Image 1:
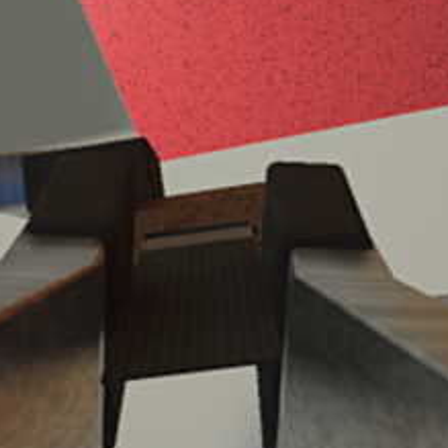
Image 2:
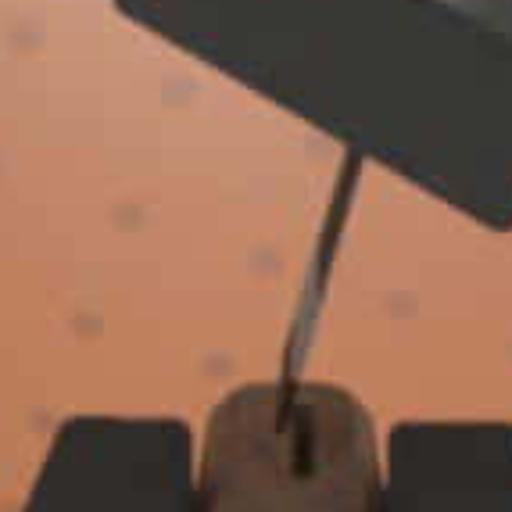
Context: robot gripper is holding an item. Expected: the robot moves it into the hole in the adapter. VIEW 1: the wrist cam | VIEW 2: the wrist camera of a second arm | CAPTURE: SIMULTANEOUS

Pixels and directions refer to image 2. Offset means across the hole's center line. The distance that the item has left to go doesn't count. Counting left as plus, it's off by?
1.5 mm

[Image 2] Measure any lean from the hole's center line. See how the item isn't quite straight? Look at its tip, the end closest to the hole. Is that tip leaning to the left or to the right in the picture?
Left

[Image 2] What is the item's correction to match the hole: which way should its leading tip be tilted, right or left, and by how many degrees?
Right, 15 degrees

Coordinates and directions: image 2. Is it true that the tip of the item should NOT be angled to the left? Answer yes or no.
yes

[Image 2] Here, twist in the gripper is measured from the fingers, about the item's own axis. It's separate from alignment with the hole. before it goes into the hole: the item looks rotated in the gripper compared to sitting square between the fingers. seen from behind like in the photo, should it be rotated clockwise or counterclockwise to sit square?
clockwise

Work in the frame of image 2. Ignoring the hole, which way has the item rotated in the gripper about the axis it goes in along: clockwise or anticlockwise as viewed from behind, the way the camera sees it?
anticlockwise

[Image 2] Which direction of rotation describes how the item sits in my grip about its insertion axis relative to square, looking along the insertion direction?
Counterclockwise

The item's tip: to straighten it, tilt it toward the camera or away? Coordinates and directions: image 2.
Toward, by 3°.

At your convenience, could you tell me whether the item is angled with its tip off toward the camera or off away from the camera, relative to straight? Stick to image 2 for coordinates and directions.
Away

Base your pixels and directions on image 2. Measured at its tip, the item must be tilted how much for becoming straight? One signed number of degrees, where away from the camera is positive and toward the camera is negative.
-3°

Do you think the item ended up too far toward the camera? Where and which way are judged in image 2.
Yes
